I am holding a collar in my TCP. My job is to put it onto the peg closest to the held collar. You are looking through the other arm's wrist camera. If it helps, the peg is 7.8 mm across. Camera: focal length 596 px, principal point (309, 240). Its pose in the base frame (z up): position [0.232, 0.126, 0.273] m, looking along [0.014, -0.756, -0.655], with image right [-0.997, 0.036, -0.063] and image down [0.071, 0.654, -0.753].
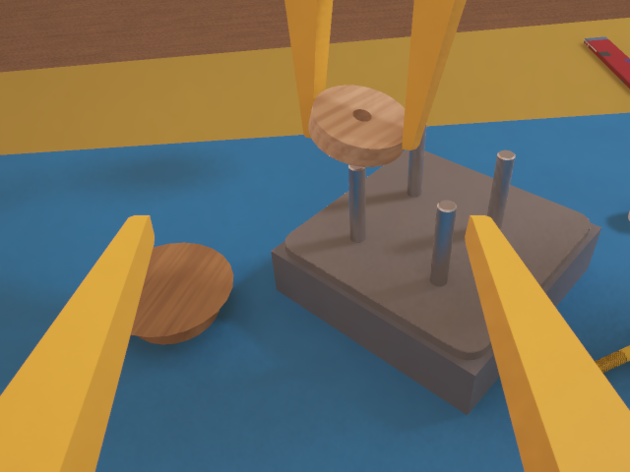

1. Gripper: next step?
Tilt the collar's back end 13.4° to the left and 7.3° away from the viewer, pivoting on its bottom. Then push it straight on.
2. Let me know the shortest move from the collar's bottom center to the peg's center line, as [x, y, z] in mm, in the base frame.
[0.2, 0.1, 0.0]
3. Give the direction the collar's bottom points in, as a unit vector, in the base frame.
[0.22, -0.14, -0.96]
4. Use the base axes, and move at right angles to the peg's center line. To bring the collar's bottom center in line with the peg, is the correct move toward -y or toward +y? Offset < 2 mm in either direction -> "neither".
neither
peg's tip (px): (356, 164)
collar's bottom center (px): (356, 134)
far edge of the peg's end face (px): (356, 160)
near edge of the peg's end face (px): (357, 168)
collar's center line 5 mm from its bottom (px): (359, 124)
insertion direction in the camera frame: [0.06, 0.75, 0.65]
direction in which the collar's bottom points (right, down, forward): [-0.16, 0.65, 0.74]
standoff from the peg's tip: 16 mm
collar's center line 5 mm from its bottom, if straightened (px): (356, 123)
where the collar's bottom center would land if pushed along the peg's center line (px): (357, 164)
